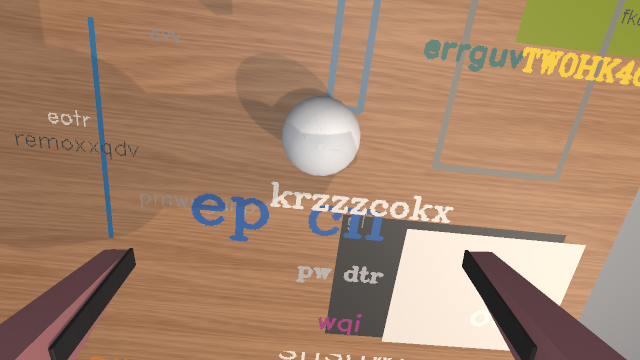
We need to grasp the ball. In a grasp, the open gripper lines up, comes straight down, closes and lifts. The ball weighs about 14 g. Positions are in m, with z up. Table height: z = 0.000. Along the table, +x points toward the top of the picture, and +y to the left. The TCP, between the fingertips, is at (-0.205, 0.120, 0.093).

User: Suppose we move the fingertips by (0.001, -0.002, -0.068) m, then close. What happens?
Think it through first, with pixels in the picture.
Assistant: Open fingertips: (203, 168) and (411, 171)
Their height above the table: 0.024 m
Way in: clear.
The fingers overlap it by 0.007 m from their tips.
They only catch its edge, so the first finger pushes it aside.
Answer: A finger catches its edge, and pushes it aside.
